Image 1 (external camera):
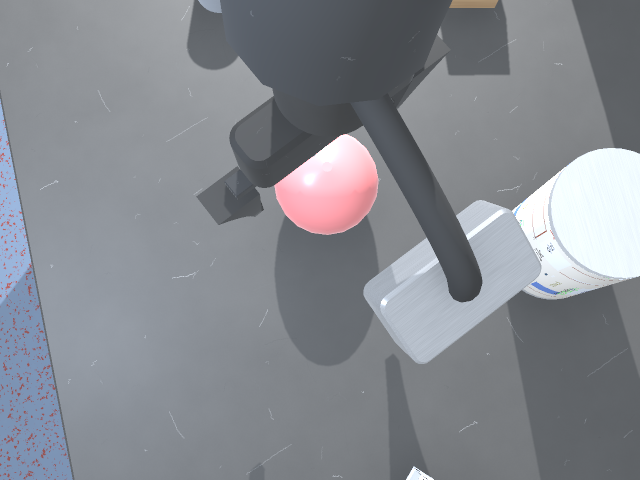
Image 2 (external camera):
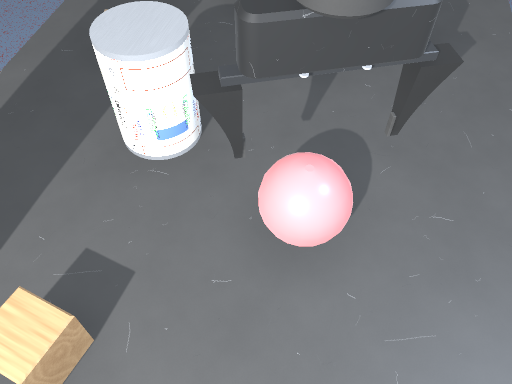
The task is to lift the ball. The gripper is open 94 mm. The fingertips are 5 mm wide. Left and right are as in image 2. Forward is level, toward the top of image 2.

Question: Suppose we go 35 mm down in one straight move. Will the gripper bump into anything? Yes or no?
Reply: No
